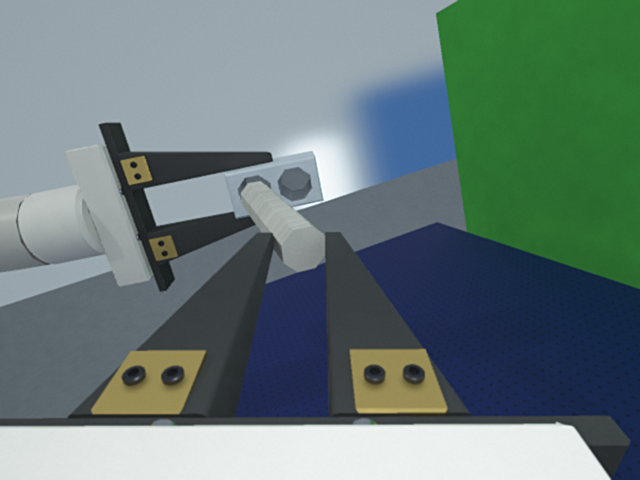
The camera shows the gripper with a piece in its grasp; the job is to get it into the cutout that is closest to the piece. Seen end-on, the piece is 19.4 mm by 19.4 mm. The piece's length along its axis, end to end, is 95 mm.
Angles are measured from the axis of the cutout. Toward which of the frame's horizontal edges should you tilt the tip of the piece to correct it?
Toward the bottom edge

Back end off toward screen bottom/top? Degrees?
Toward screen bottom, 3°

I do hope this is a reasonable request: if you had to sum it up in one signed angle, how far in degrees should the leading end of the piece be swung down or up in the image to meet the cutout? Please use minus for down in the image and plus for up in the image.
-3°

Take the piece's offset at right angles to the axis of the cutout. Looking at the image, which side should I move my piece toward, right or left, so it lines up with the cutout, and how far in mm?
Left, 2 mm

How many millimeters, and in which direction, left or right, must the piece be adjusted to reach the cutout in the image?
2 mm, left

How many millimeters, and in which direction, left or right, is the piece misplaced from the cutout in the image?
2 mm, right

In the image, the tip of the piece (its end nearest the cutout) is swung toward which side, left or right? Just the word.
left

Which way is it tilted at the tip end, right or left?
left
